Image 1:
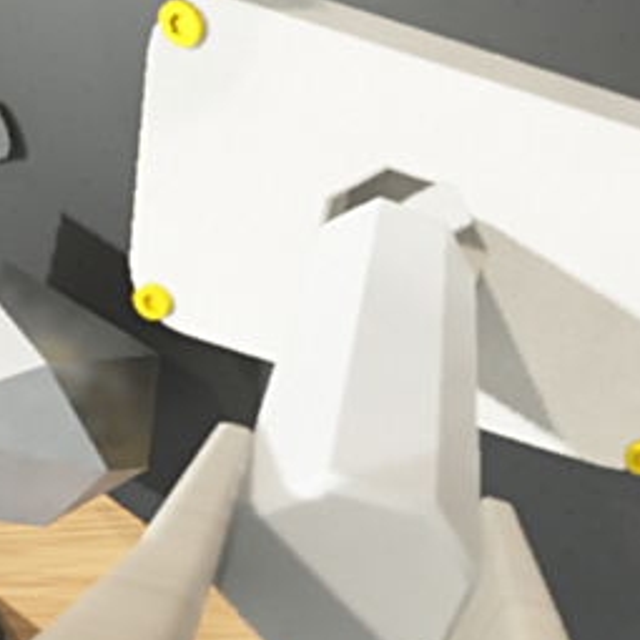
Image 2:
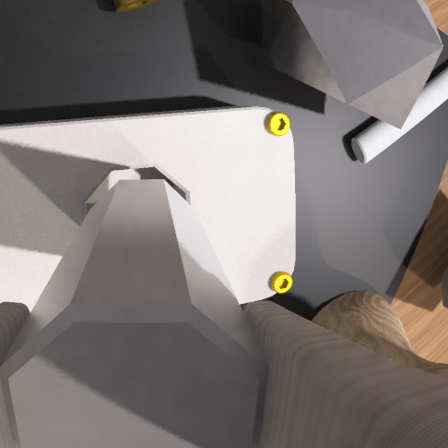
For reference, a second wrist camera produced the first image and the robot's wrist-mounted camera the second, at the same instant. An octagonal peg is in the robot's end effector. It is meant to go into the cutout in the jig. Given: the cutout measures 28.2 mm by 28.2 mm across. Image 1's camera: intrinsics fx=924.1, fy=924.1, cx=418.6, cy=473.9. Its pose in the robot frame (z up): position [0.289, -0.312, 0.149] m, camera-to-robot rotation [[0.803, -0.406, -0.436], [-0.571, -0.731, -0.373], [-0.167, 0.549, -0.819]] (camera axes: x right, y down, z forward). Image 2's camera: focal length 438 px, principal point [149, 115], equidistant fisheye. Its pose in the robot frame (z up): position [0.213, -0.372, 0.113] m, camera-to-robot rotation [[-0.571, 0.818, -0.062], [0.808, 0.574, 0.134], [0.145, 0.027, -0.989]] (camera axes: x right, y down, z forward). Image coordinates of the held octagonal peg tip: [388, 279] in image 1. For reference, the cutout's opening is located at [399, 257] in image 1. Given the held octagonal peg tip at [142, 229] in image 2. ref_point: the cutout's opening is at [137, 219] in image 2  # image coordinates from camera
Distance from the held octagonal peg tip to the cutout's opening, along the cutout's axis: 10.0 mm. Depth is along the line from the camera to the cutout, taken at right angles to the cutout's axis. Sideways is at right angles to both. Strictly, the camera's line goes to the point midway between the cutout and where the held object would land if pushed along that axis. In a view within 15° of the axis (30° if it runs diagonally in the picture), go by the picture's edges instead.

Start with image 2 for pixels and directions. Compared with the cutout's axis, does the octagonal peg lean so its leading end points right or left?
right
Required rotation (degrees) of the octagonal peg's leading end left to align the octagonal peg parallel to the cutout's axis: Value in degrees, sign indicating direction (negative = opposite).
+7
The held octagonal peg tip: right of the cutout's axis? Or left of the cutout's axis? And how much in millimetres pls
0.0 mm
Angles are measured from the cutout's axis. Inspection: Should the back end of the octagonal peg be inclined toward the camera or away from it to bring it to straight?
The back end should be inclined 4° away from the camera.
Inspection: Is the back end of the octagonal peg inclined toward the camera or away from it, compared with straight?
The back end is inclined 4° toward the camera.
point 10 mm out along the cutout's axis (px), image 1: [388, 278]
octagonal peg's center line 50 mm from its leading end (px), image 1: [362, 457]
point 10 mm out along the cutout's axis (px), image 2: [142, 229]
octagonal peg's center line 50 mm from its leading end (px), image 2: [138, 321]
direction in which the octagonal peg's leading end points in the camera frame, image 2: [0.00, -0.01, 1.00]
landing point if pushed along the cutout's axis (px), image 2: [137, 219]
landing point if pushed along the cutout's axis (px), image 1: [400, 257]
